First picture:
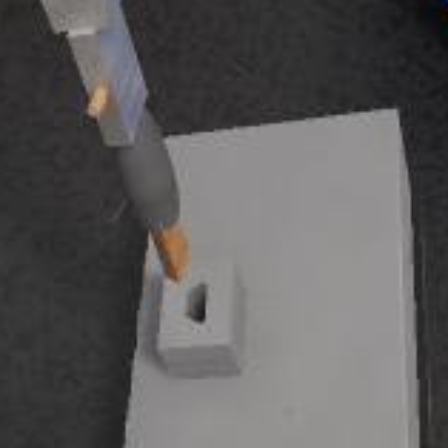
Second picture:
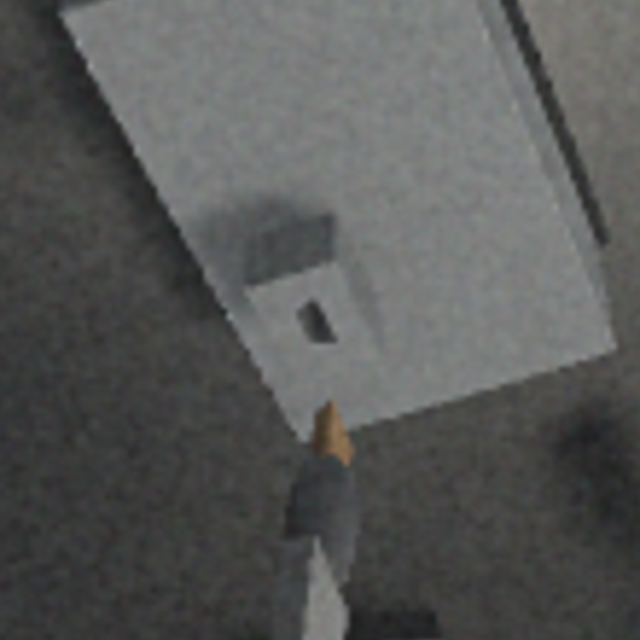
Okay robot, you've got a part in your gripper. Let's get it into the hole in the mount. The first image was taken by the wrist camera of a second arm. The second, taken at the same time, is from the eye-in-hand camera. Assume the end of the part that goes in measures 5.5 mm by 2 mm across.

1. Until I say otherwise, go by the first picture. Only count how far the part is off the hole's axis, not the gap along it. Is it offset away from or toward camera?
Toward

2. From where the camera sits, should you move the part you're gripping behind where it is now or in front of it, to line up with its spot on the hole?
Behind

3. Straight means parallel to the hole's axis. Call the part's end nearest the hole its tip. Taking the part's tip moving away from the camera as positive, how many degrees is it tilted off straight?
-9°

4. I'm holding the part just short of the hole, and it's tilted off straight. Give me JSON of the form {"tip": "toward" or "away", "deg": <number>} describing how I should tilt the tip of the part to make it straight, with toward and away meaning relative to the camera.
{"tip": "away", "deg": 9}
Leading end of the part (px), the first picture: (176, 265)
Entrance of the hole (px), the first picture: (196, 303)
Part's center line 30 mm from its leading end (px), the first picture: (103, 47)
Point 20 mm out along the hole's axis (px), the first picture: (151, 204)
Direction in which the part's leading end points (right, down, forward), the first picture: [0.28, 0.67, 0.68]
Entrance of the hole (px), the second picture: (314, 324)
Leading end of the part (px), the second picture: (331, 424)
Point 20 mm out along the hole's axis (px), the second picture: (311, 477)
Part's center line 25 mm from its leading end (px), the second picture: (311, 607)
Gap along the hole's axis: 11.4 mm
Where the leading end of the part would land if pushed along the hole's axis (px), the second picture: (332, 339)
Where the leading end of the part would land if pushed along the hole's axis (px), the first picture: (201, 319)

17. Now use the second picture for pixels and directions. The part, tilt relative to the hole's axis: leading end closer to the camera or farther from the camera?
Farther

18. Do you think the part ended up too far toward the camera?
No

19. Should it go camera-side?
Yes.

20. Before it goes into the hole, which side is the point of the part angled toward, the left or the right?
It's angled toward the right.

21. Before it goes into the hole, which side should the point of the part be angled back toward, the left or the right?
It should be angled back toward the left.
